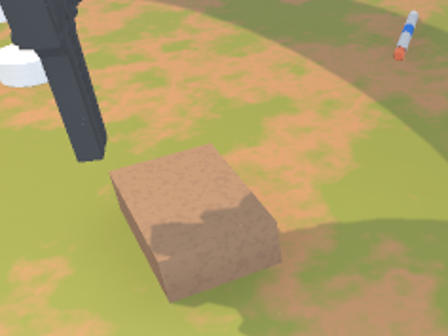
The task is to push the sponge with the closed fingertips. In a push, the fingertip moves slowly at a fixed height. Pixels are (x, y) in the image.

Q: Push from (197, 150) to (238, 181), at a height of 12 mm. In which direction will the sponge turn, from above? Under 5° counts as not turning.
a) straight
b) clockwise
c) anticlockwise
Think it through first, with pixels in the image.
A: In the image, it goes mostly right.
The center of mass is at (192, 215).
The push's line passes above the center of mass.
Pushing right, above the center of mass, turns it clockwise.
Answer: b
